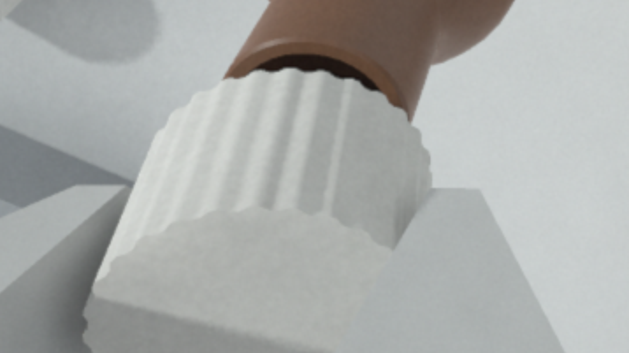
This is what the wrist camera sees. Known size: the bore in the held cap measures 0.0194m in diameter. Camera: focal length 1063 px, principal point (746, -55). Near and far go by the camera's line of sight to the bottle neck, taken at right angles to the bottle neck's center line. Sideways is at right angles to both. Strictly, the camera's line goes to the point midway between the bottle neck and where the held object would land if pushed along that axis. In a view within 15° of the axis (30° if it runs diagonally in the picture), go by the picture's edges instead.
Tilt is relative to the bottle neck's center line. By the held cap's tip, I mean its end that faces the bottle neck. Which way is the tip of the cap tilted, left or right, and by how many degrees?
Left, 8 degrees

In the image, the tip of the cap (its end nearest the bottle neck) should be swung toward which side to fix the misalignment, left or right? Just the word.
right

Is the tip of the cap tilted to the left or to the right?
The tip is tilted to the left.

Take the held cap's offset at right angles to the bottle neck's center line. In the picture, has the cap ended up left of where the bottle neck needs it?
No

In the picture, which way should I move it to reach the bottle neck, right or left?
left
